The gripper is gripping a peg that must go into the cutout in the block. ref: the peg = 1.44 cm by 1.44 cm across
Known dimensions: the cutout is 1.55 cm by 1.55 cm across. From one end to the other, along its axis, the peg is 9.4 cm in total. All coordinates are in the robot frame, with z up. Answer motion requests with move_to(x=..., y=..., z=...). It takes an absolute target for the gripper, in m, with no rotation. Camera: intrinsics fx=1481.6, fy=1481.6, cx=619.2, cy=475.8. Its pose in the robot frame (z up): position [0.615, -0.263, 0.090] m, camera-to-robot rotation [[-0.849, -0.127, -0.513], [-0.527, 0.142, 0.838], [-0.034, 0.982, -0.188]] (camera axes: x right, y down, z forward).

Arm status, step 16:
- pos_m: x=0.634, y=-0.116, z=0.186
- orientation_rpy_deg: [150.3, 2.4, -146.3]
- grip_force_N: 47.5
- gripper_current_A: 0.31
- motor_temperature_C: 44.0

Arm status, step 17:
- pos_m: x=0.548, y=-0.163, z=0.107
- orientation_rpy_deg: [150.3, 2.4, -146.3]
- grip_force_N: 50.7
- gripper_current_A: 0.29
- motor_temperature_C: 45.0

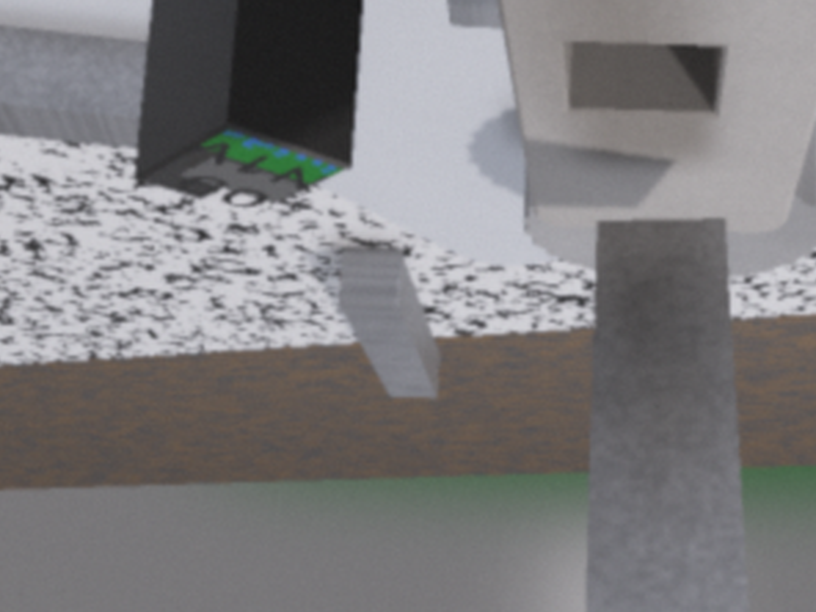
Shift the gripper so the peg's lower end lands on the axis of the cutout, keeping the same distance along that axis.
move_to(x=0.563, y=-0.181, z=0.107)
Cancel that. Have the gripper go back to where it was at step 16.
move_to(x=0.634, y=-0.116, z=0.186)
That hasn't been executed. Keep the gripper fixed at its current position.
move_to(x=0.548, y=-0.163, z=0.107)
